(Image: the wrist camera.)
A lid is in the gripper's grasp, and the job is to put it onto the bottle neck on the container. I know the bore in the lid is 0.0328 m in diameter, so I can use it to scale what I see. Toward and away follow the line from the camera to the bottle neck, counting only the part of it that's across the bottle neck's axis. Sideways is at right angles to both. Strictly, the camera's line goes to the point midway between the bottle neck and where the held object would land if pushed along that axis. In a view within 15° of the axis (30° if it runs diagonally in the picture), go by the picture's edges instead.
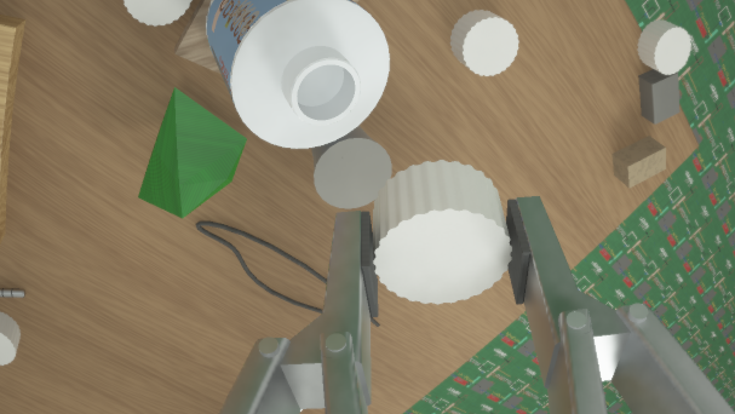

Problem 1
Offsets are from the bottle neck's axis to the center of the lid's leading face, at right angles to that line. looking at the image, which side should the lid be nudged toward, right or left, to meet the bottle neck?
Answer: left
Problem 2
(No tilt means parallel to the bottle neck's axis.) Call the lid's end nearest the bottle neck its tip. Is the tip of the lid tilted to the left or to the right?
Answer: The tip is tilted to the right.
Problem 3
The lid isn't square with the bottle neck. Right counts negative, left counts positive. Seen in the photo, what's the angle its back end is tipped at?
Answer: 21.0°
